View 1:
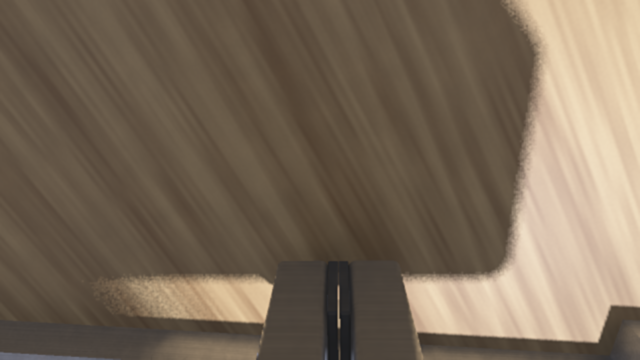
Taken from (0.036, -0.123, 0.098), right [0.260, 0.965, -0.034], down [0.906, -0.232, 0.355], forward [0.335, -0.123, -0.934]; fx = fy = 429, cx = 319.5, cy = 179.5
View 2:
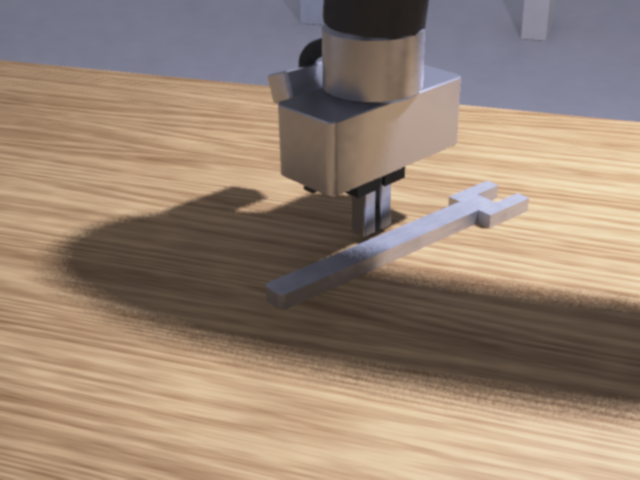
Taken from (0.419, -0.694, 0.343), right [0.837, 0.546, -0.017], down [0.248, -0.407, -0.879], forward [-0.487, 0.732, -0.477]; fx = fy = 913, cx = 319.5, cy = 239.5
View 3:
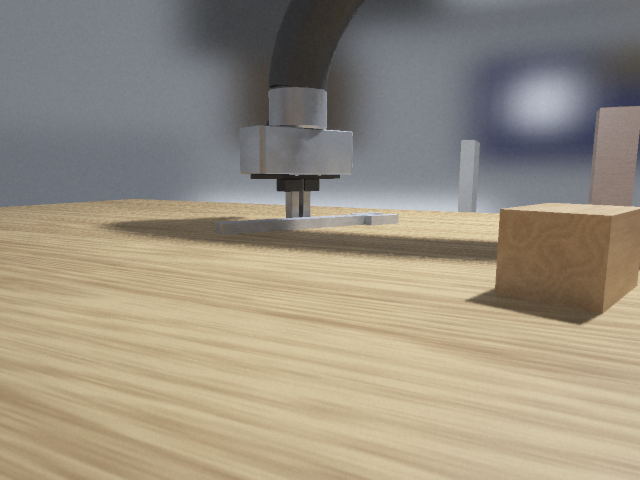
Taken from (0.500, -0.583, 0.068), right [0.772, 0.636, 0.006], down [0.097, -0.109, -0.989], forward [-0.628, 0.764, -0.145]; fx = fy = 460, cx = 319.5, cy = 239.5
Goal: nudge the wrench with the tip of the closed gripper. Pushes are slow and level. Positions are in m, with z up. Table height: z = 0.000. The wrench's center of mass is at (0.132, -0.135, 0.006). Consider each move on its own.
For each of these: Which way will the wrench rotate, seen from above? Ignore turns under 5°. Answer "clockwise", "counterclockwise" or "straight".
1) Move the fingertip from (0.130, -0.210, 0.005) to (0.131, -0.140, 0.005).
clockwise
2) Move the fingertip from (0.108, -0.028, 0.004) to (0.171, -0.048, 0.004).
clockwise
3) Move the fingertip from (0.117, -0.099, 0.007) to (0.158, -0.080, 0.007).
clockwise
